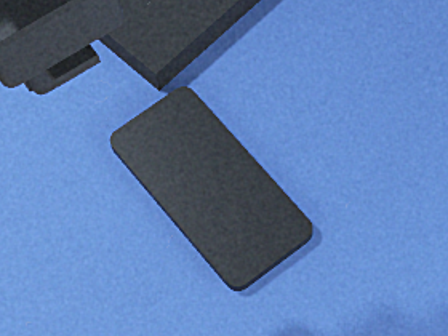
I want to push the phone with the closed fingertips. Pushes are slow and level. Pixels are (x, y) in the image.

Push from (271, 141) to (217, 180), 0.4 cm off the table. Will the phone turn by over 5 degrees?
No.
